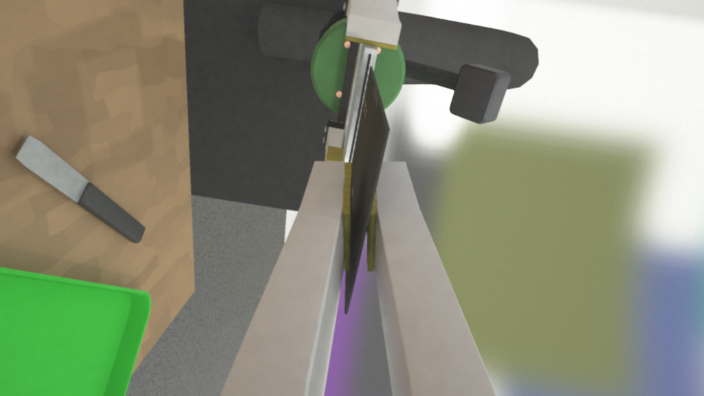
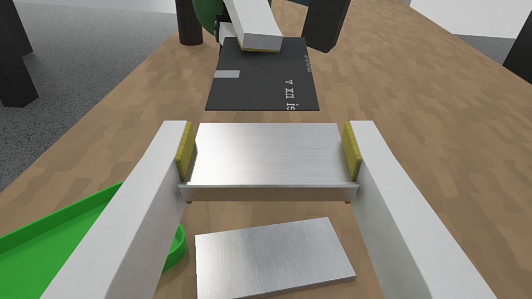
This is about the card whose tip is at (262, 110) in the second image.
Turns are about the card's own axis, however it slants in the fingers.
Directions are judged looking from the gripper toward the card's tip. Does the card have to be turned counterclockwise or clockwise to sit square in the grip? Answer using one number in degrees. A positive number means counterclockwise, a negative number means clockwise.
10

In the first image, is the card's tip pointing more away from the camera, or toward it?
away

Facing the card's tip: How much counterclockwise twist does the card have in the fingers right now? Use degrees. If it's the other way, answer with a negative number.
10

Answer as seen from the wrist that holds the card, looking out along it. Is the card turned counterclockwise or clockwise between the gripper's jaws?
clockwise

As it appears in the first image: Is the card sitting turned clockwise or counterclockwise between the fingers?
clockwise
